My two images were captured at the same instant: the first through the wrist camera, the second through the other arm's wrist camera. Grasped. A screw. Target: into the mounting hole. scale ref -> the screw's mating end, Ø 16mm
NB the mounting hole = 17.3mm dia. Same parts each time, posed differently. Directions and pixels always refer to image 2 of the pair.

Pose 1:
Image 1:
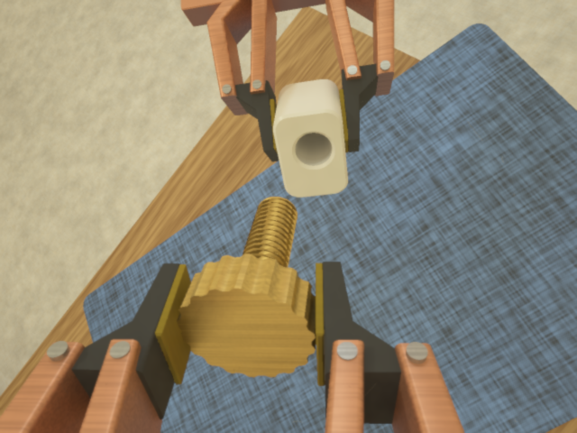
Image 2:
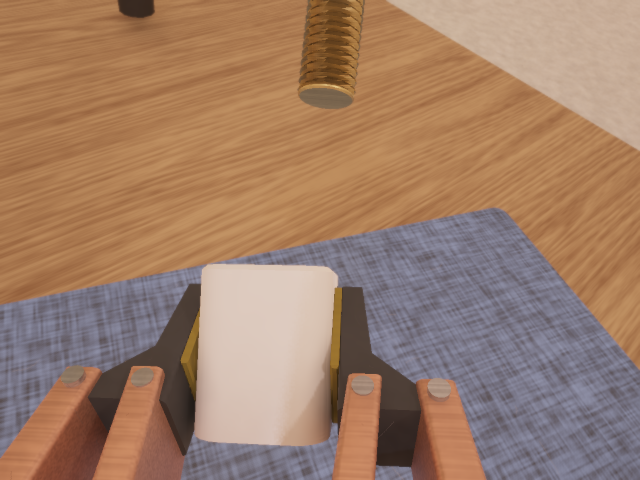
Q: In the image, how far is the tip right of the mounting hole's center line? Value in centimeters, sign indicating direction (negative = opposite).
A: 1.3
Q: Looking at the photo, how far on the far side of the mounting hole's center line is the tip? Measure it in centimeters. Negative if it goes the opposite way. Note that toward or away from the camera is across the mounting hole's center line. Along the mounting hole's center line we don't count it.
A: -0.3
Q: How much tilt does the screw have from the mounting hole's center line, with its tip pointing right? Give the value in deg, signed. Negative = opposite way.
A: -5
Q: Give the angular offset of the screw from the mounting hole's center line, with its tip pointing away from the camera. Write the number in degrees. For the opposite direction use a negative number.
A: 1
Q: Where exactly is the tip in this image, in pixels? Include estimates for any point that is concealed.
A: [325, 99]
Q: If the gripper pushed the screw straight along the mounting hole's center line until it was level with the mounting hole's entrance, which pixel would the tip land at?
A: [322, 269]
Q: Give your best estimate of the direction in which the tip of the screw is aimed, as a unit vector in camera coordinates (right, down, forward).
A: [-0.10, 0.99, -0.08]

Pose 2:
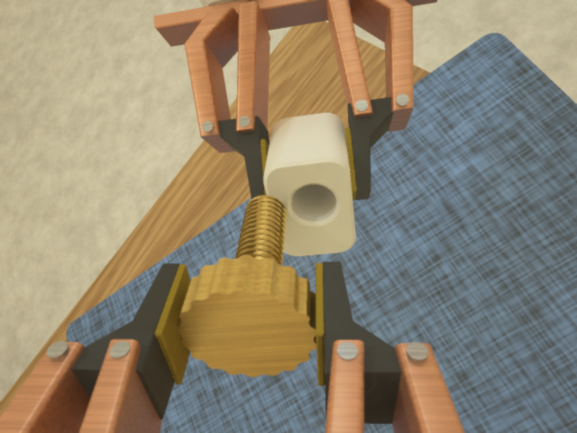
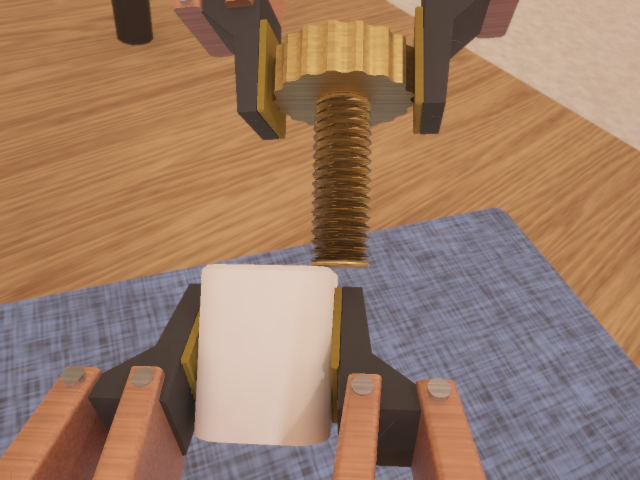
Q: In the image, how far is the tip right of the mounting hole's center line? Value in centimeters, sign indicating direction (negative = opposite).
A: 1.8
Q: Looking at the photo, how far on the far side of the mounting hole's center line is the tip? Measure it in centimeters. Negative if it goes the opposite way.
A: -0.2
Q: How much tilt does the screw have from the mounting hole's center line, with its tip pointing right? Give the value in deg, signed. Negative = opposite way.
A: 0
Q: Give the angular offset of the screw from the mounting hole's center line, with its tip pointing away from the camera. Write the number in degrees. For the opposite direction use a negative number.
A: -1
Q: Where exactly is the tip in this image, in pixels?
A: [339, 266]
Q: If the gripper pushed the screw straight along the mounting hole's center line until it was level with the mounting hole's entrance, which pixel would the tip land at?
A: [339, 269]
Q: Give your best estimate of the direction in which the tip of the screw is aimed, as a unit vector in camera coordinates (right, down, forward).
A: [-0.03, 0.99, -0.11]

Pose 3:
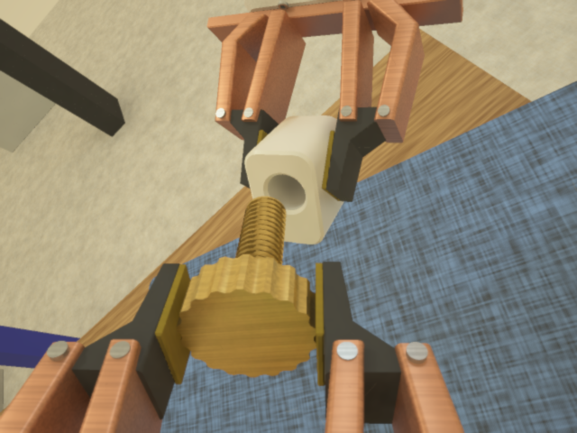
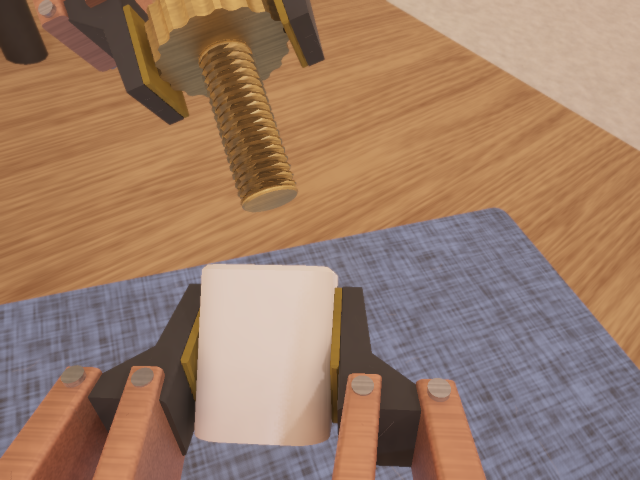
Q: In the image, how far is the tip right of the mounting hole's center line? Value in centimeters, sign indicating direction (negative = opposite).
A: -0.1
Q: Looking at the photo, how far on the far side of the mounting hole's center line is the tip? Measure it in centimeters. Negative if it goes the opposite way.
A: -0.2
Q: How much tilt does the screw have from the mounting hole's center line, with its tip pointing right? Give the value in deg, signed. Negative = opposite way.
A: 19
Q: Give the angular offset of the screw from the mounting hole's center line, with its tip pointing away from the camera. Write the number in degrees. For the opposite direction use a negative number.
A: -8
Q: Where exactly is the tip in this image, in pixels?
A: [271, 201]
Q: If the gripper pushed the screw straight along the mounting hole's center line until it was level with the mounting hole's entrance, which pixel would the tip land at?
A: [268, 267]
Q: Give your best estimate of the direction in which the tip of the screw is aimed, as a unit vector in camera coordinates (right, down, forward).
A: [0.31, 0.93, -0.20]

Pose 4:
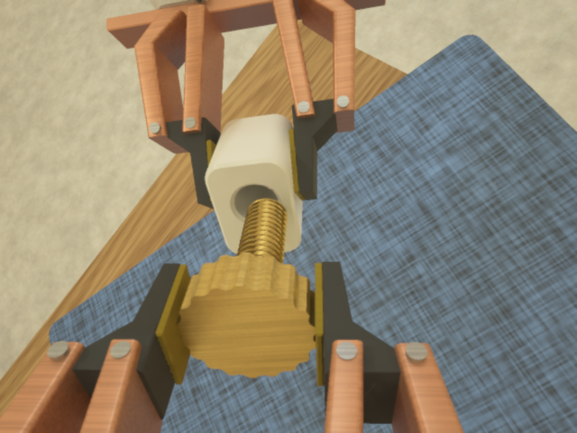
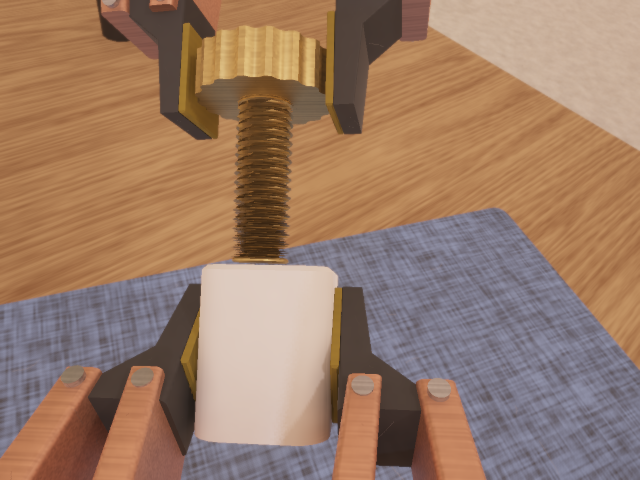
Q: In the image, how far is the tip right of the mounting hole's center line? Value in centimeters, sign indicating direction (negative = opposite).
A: -0.3
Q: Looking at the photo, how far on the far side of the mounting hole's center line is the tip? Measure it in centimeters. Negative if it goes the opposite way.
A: 0.4
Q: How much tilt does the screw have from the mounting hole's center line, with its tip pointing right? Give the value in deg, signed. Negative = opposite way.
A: 0
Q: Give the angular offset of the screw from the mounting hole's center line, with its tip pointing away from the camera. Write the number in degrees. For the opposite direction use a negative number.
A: 2
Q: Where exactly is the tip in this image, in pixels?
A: [260, 262]
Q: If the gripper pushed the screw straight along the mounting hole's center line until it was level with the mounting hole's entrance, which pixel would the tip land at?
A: [260, 268]
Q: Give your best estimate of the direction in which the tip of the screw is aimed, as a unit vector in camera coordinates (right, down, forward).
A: [-0.02, 1.00, -0.08]

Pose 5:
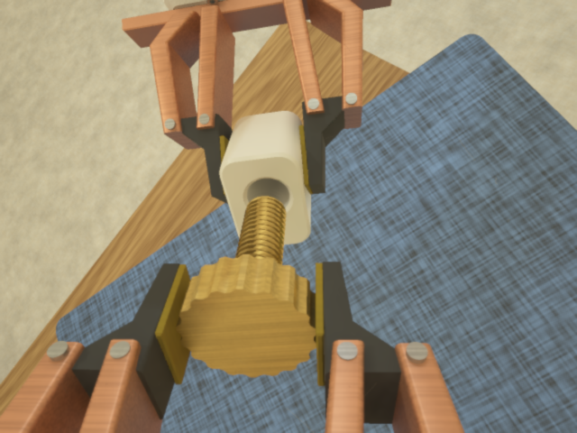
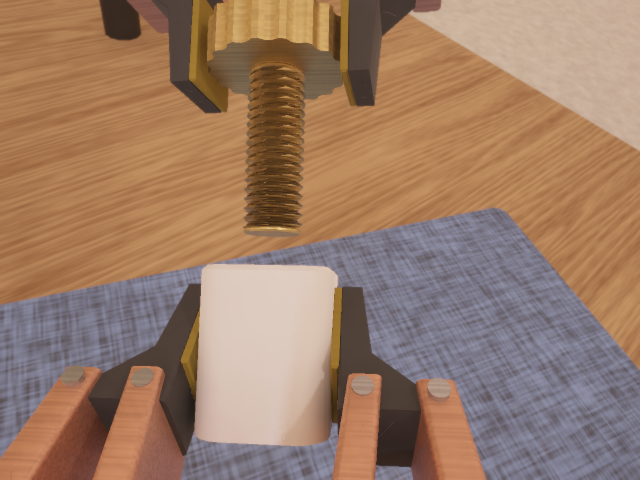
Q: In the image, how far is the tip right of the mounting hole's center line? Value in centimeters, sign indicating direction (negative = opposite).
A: 0.0
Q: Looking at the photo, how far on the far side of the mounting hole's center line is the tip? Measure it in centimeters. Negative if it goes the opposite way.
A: 0.0
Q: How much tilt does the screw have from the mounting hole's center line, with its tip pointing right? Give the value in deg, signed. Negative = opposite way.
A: 0
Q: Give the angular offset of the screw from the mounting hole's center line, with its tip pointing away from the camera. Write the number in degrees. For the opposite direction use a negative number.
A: 0
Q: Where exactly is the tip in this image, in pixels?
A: [272, 234]
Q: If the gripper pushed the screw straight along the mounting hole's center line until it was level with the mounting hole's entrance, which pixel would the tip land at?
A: [271, 268]
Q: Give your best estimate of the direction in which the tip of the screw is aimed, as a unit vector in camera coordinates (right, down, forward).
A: [-0.02, 0.99, -0.10]

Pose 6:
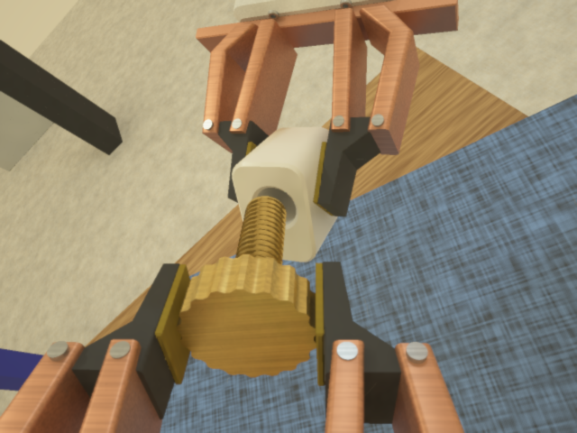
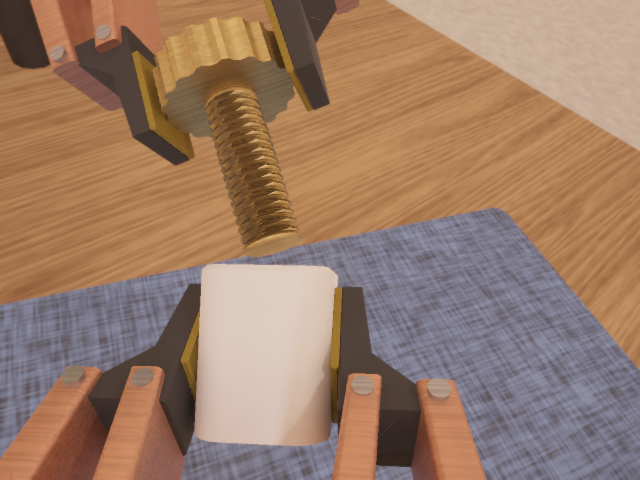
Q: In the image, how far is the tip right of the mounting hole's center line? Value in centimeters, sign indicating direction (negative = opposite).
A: 0.0
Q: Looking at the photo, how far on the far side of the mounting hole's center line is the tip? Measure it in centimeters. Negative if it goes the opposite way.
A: -0.2
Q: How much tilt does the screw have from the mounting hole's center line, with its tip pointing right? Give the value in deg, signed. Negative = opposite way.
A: 17
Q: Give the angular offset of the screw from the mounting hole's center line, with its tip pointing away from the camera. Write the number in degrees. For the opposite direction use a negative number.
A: -11
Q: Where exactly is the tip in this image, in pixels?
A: [273, 247]
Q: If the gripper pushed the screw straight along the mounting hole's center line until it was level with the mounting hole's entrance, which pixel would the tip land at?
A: [272, 268]
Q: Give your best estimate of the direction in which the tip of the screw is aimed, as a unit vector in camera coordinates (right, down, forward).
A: [0.29, 0.92, -0.24]
